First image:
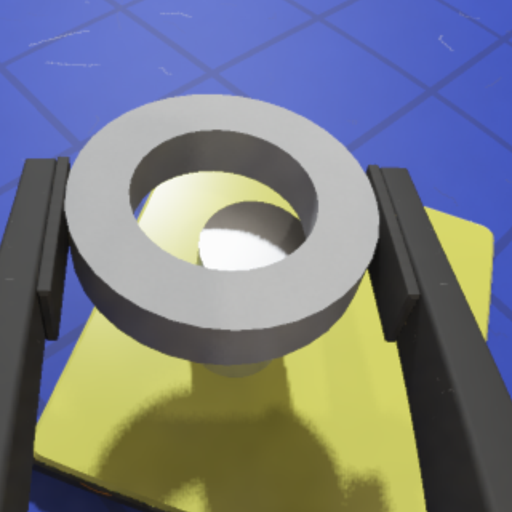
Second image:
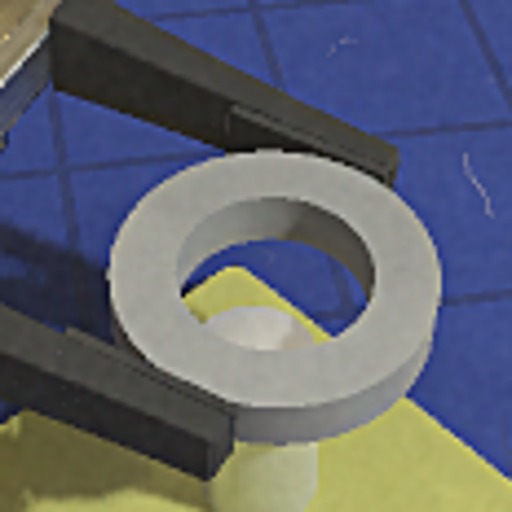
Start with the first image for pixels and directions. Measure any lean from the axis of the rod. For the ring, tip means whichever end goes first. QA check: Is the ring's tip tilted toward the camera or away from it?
The tip is tilted 4° toward the camera.
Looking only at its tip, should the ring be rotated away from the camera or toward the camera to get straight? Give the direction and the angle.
Away from the camera, 4°
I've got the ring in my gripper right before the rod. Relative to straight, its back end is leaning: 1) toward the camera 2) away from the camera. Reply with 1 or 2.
2
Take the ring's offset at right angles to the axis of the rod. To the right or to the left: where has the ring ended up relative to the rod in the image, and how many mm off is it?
To the left, 7 mm
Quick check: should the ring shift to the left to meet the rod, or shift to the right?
It should shift to the right.
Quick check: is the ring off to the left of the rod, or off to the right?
It's off to the left.
